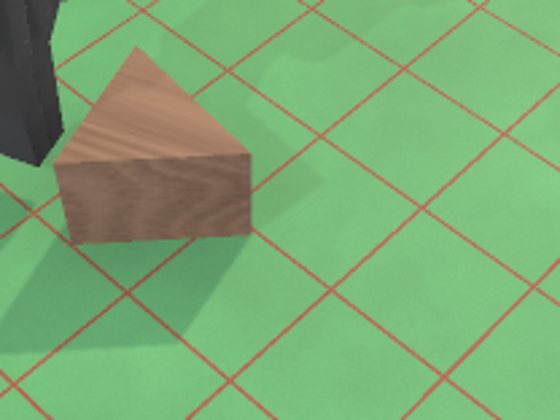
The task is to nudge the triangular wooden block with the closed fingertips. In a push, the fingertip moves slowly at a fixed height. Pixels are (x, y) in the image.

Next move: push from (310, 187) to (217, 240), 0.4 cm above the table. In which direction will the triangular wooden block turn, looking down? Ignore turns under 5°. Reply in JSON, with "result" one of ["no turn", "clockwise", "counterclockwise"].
{"result": "clockwise"}
